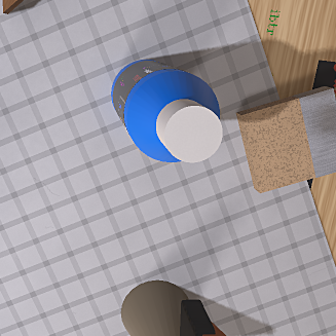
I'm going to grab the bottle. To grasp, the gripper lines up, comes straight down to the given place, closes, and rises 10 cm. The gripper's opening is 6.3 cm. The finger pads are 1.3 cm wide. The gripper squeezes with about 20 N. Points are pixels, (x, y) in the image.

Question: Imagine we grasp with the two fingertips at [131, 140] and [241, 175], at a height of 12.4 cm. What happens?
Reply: A finger catches its edge, and pushes it aside.
